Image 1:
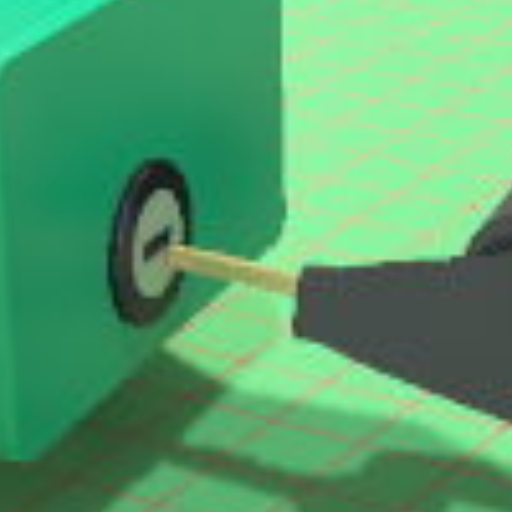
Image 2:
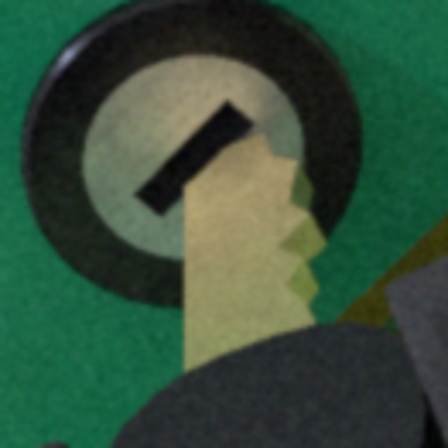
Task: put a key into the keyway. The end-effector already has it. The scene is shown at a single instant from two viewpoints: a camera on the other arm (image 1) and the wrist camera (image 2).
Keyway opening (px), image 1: (157, 243)
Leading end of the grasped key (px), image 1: (170, 253)
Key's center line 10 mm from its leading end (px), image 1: (230, 268)
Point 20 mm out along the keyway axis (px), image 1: (292, 263)
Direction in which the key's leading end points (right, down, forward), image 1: [-0.80, -0.17, 0.58]
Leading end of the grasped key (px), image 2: (252, 153)
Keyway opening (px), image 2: (193, 159)
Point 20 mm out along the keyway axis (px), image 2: (233, 297)
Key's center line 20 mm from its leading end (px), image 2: (260, 329)
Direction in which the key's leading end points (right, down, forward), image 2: [0.04, -0.59, 0.80]
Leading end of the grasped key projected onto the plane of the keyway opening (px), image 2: (251, 151)
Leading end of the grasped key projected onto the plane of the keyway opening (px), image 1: (167, 253)
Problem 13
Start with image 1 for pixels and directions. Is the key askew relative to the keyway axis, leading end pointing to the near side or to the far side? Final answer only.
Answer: Far side
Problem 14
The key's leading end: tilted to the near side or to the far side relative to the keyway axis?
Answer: Far side
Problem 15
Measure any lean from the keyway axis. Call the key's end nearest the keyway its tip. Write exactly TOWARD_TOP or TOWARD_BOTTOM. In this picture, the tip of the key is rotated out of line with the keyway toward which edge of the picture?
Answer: TOWARD_TOP
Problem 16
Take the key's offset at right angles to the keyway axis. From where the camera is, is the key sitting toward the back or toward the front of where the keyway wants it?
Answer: back
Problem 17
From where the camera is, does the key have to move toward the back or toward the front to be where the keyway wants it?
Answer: front
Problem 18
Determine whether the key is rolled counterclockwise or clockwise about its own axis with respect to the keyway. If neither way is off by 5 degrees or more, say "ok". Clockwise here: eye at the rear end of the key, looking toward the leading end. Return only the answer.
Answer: Clockwise
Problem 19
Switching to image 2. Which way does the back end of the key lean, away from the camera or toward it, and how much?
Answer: Away from the camera, 5 degrees.
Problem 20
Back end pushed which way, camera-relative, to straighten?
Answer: Toward the camera.
